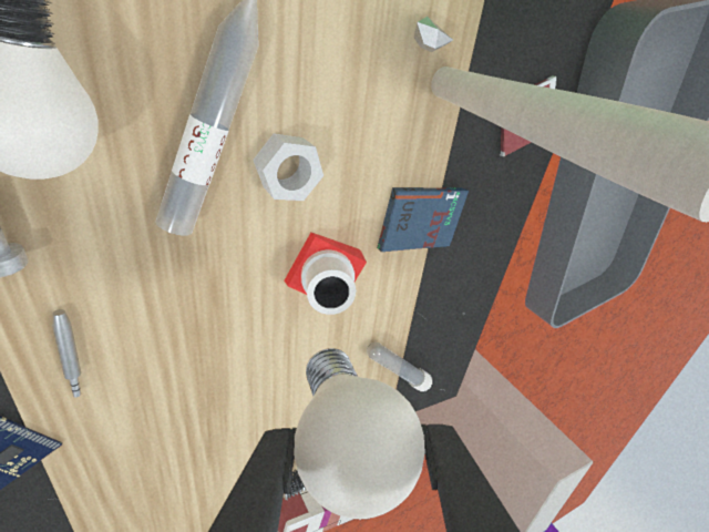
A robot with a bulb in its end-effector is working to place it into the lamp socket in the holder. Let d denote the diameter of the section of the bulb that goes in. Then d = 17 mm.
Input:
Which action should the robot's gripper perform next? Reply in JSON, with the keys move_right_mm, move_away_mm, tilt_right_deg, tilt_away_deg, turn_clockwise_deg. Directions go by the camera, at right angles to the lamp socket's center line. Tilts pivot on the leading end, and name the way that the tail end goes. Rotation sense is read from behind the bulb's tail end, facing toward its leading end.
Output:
{"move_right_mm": 7.7, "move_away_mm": 1.6, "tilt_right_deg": -8, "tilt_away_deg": -1, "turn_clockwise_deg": 0}
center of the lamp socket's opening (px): (331, 292)
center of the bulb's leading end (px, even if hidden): (327, 366)
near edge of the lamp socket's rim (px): (328, 276)
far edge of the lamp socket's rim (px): (334, 308)
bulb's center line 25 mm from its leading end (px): (346, 412)
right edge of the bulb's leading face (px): (347, 360)
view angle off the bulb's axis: 37 degrees
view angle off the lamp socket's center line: 26 degrees
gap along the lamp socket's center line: 62 mm
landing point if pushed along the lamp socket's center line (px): (315, 293)
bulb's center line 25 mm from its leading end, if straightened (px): (335, 414)
